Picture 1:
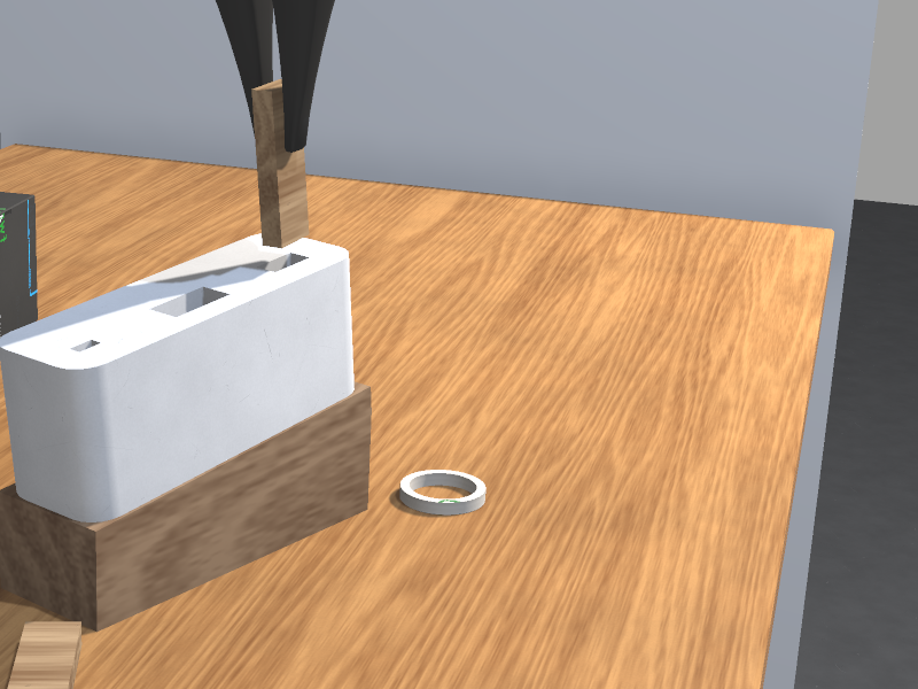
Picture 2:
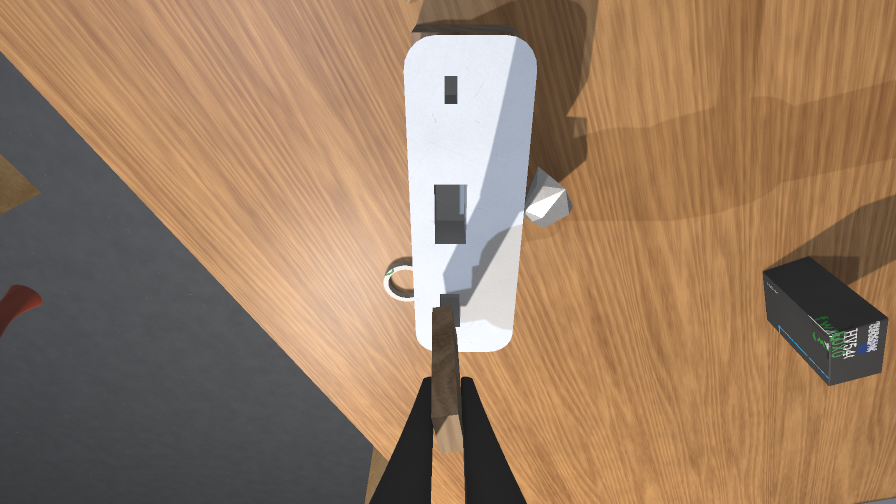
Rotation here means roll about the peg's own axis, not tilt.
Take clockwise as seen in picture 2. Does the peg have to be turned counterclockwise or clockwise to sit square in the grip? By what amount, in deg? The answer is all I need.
8 degrees clockwise
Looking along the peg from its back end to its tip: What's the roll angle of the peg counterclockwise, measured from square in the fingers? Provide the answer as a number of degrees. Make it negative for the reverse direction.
8
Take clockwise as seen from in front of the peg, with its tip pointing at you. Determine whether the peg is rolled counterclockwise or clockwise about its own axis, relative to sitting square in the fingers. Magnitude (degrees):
8 degrees clockwise
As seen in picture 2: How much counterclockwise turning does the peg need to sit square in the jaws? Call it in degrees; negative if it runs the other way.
-8
